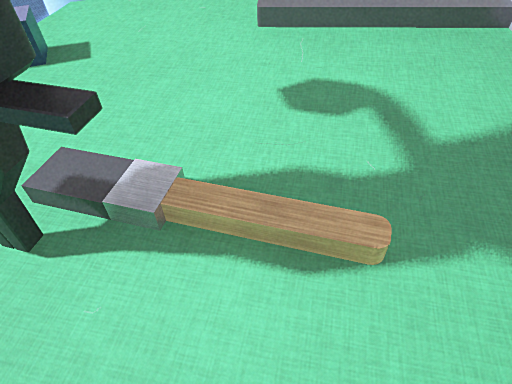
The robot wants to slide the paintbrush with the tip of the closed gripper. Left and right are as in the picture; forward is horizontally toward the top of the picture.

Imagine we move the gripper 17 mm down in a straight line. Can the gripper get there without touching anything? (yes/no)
no
